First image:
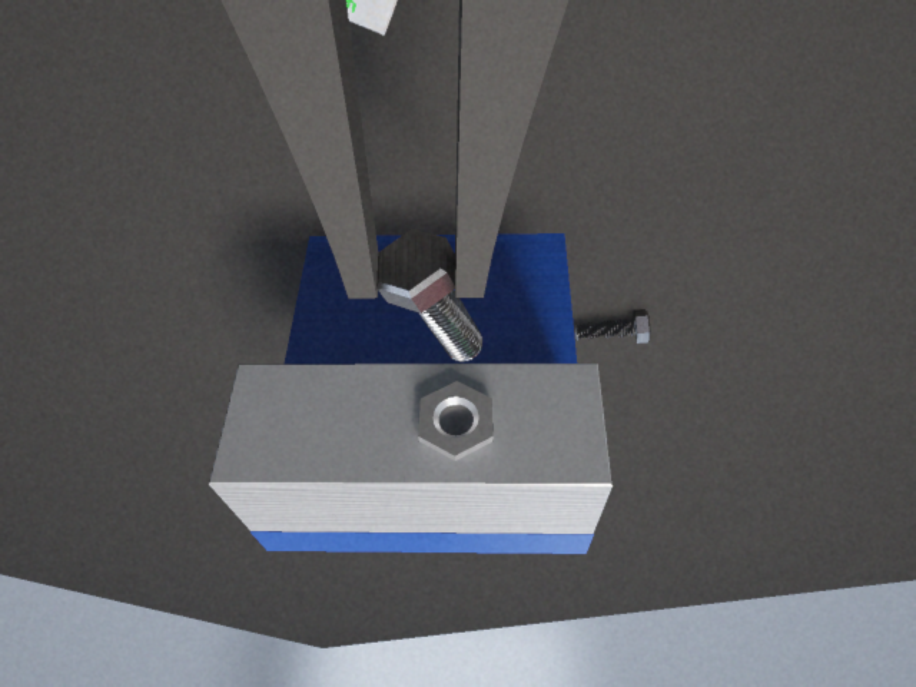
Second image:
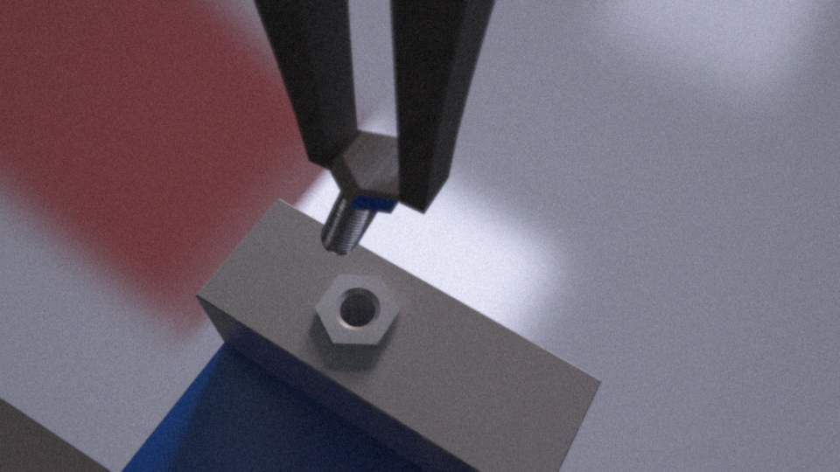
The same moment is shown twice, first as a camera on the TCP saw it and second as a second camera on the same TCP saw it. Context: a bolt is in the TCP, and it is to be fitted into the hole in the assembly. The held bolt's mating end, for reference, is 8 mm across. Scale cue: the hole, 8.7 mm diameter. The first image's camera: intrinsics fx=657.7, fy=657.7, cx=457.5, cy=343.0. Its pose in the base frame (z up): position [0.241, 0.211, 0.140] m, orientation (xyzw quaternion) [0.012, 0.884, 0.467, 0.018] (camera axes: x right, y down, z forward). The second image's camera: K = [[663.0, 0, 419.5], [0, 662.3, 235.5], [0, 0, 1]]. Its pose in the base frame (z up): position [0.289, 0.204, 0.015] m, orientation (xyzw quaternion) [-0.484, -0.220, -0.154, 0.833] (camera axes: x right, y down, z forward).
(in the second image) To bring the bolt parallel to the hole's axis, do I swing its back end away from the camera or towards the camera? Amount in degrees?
Away, 6 degrees

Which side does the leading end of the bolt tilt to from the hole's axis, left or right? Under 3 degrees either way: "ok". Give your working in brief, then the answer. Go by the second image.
Leading end at (338, 238)
30 mm back along its center line: (378, 165)
If it were straight, that would be at (327, 150)
The difference has a component of 49.4 px right
At about 6.12 px/mm, that's 49.4 / 6.12 = 8.1 mm
Its back end leans asin(8.1 / 30) = 16° that way, so its leading end points left
=> Left

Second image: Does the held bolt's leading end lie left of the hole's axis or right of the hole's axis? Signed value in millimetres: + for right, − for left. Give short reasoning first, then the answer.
Leading end at (338, 238), hole at (357, 308)
Gap along the axis ≈ 32.0 mm
Pushed straight in, it lands at (347, 301)
Its miss has a component of 9.3 px left
Scale that way ≈ 4.11 px/mm
Offset = 9.3 / 4.11 = 2.3 mm
=> -2.3

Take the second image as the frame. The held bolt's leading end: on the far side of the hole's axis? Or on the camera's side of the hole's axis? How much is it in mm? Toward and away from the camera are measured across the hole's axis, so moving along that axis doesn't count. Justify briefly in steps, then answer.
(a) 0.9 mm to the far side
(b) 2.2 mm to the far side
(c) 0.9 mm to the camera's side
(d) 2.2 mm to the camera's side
The second image: leading end at (338, 238), hole at (357, 308)
The first image: leading end at (465, 344), hole at (455, 417)
Let g be the gap along the axis, d the offset away from the second image's camera, and s the offset to the right in the second image
s ≈ -2.3 mm
In the second image it looks 14.4 mm out along the axis: 0.39 g + 0.92 d + 0.02 s = 14.4
In the first image it looks 14.6 mm out along the axis: 0.47 g - 0.73 d - 0.5 s = 14.6
Solving: g = 32.0 mm, d = 2.2 mm
=> b
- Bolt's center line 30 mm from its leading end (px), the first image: (411, 263)
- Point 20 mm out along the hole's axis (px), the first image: (452, 374)
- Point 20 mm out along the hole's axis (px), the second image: (353, 272)
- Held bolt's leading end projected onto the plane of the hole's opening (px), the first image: (468, 418)

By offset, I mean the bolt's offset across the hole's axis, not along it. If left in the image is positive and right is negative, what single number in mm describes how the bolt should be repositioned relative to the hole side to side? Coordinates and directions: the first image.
+3.1 mm

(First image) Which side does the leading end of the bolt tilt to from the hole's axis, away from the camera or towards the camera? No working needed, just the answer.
Away

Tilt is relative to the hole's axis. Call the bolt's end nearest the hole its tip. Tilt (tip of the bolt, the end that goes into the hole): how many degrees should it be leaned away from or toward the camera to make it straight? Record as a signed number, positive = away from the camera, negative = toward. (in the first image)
-5°
